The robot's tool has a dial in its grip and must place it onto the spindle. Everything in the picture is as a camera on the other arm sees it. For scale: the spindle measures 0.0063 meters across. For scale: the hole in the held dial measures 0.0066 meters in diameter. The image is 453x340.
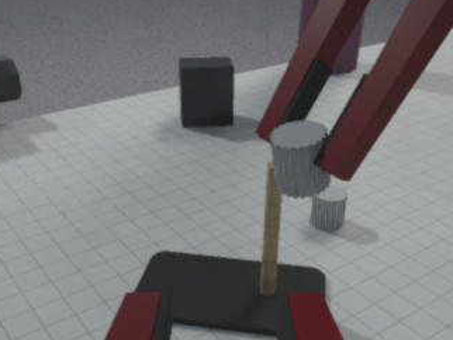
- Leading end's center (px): (303, 182)
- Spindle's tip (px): (276, 164)
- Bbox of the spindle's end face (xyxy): [267, 160, 284, 168]
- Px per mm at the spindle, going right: 2.8
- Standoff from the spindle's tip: 6.7 mm
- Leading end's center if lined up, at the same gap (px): (277, 147)
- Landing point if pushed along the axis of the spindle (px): (301, 201)

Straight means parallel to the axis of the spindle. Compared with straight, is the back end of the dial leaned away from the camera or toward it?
Toward the camera

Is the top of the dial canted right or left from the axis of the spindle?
Left

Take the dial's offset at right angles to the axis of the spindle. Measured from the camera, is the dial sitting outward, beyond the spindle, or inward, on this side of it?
Inward

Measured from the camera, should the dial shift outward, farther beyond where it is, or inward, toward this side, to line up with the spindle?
Outward
